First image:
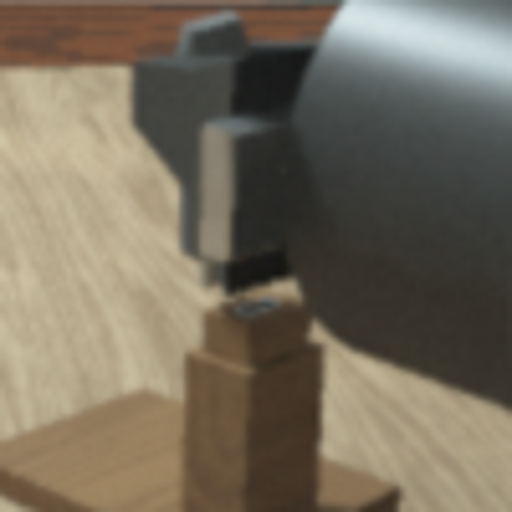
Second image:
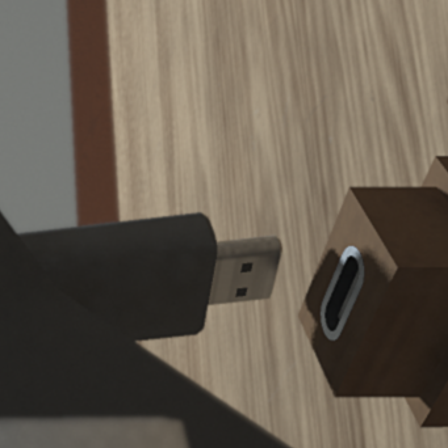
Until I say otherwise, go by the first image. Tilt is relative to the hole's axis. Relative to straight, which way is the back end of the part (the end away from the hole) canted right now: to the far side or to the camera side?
Camera side
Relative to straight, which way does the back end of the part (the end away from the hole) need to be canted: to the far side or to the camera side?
Far side
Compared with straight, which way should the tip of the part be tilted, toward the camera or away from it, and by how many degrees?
Toward the camera, 6.3°
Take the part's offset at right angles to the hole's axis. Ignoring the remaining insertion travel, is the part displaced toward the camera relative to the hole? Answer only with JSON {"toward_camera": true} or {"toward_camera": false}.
{"toward_camera": false}
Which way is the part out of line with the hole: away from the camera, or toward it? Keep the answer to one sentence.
It is out of line away from the camera.
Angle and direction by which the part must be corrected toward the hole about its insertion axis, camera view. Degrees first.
3.7° counterclockwise
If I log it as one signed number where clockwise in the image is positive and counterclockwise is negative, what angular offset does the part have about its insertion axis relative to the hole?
3.7°
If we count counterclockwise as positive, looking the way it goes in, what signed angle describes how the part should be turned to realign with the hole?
3.7°
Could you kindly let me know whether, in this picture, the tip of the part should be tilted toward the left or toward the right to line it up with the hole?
The tip should be tilted toward the left.
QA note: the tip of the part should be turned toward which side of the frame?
Left
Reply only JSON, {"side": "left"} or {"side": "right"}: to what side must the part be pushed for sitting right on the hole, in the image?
{"side": "right"}
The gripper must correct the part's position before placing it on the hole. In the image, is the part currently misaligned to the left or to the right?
To the left
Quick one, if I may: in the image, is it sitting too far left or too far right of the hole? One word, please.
left
